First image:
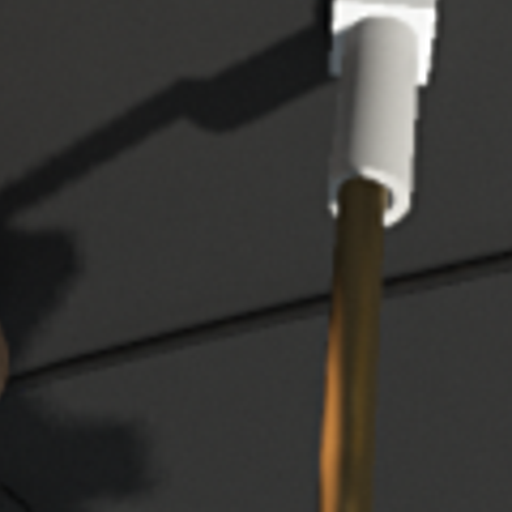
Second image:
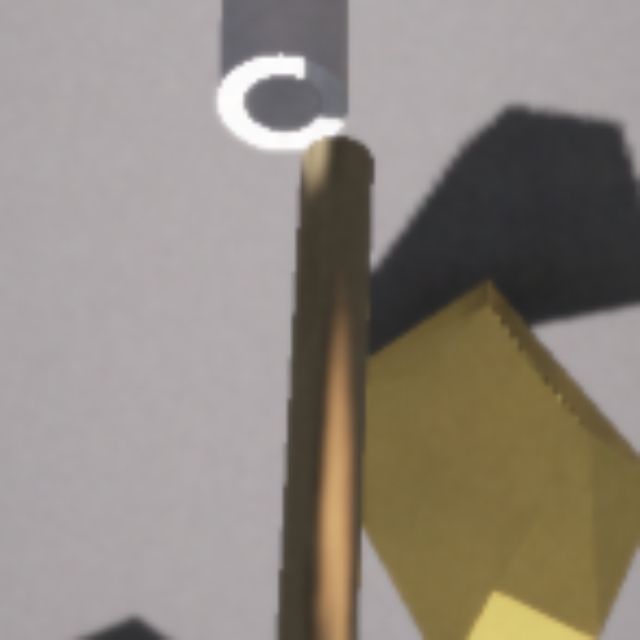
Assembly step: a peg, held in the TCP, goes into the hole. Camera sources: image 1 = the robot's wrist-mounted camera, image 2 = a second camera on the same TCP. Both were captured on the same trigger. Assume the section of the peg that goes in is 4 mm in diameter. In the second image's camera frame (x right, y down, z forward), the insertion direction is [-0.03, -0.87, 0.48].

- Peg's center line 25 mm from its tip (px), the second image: (321, 534)
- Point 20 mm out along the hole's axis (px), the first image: (354, 381)
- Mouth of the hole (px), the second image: (283, 103)
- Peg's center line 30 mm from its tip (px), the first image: (345, 490)
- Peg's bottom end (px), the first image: (362, 188)
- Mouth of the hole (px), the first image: (368, 198)
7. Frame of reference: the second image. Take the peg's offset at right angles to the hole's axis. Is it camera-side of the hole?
No.
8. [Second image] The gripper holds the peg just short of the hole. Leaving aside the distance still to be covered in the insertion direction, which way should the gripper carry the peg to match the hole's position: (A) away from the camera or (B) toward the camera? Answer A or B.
B
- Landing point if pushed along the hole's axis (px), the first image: (363, 170)
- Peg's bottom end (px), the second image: (337, 155)
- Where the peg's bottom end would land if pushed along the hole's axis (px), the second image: (337, 126)
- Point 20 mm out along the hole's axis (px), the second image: (279, 399)
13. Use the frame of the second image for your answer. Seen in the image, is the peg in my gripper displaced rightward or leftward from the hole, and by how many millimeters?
Rightward, 3 mm
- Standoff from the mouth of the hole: 2 mm
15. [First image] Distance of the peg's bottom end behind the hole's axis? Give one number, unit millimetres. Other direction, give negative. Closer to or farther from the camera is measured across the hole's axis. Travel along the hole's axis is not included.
-3
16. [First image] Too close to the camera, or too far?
Too close.
